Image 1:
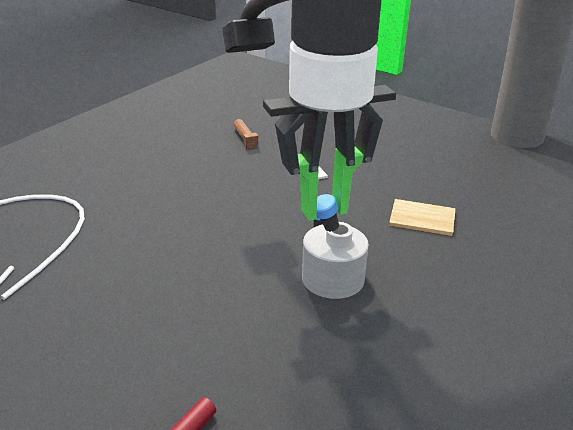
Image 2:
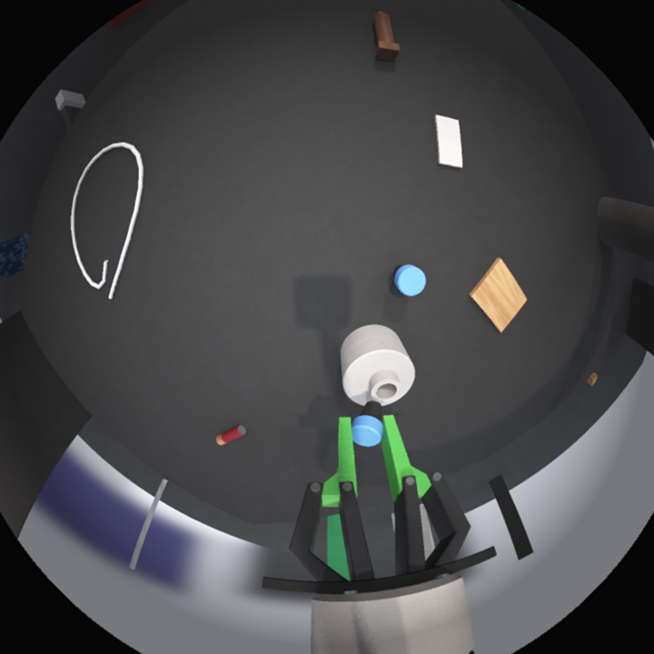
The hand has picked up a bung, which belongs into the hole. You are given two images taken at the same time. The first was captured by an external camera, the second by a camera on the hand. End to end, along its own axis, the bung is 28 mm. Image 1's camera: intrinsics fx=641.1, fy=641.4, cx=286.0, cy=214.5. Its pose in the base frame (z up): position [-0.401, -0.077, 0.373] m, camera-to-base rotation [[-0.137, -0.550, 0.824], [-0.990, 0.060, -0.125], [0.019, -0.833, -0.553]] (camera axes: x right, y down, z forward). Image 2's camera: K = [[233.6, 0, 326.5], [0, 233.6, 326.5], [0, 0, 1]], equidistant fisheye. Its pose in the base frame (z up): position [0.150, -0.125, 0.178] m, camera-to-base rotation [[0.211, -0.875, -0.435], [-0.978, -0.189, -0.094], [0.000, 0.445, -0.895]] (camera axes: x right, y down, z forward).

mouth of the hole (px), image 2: (386, 391)
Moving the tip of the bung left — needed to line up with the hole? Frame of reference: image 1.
no
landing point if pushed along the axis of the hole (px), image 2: (371, 398)
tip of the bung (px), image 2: (373, 407)
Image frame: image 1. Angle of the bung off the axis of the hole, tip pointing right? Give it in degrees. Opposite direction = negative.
18
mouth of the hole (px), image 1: (339, 229)
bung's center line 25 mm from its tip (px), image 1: (323, 204)
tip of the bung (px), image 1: (332, 226)
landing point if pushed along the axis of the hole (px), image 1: (331, 235)
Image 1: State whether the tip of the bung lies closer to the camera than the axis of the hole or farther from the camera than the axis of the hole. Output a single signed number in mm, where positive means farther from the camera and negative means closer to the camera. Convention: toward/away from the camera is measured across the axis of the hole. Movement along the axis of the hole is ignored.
-10
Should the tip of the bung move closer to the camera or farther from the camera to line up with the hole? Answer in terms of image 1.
farther
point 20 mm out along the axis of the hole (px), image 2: (392, 411)
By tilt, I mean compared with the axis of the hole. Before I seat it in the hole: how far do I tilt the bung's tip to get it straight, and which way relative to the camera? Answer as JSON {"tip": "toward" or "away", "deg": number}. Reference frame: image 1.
{"tip": "toward", "deg": 9}
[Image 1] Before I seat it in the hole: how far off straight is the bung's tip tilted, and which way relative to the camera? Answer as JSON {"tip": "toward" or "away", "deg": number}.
{"tip": "away", "deg": 9}
